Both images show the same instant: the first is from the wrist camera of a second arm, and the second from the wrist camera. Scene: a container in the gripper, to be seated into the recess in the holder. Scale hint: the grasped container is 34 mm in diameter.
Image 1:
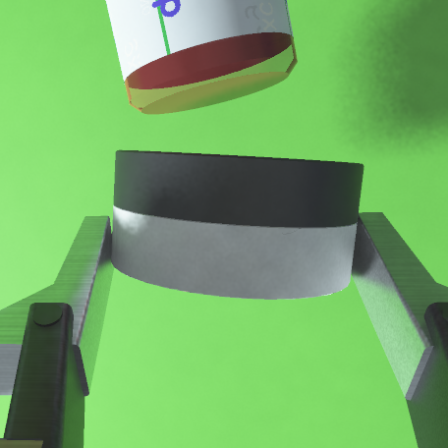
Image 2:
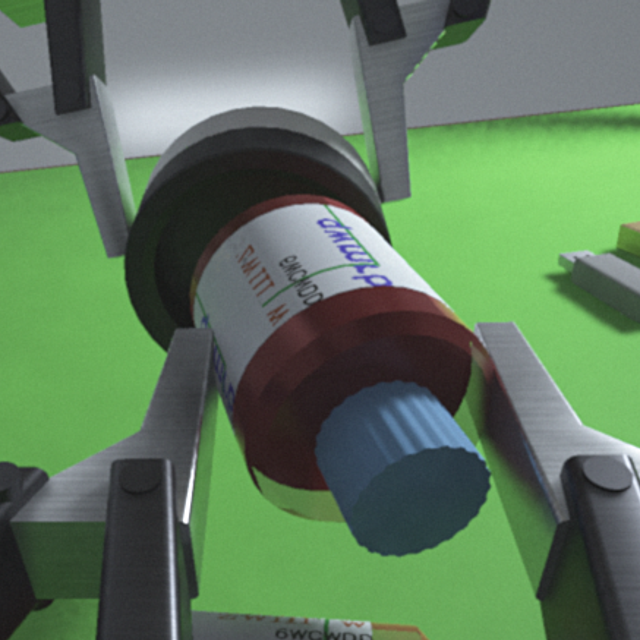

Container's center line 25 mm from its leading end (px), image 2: (335, 366)
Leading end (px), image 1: (213, 95)
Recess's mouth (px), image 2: (258, 280)
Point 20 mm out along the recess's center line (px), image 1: (243, 60)
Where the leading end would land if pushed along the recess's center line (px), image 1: (209, 155)
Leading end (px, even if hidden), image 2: (285, 285)
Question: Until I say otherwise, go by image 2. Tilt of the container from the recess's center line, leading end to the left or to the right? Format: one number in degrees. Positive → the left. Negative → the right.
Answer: 16
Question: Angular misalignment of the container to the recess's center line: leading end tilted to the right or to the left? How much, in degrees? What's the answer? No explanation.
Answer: 16 deg left
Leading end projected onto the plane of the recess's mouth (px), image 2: (284, 252)
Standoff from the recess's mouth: 12 mm
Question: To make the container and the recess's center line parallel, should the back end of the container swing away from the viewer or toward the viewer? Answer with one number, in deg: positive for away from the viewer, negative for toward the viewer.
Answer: 1
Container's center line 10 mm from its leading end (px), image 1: (203, 44)
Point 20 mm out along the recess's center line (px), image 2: (256, 340)
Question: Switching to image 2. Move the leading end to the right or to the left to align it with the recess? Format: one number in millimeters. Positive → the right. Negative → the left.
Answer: -5
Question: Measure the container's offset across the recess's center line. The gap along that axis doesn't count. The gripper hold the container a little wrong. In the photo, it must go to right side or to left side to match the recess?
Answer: Left side
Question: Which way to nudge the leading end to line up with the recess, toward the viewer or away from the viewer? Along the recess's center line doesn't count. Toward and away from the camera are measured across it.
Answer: Away
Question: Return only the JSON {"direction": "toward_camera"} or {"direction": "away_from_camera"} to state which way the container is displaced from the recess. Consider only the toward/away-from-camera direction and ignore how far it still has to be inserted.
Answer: {"direction": "toward_camera"}
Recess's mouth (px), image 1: (235, 157)
